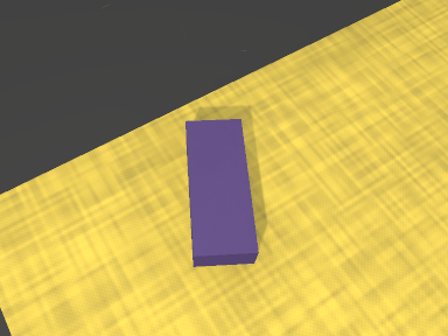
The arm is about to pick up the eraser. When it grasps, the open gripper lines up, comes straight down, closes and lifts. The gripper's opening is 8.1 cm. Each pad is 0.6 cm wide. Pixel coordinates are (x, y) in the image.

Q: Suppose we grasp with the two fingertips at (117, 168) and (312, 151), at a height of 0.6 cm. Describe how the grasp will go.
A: It's held firmly, and lifts cleanly.
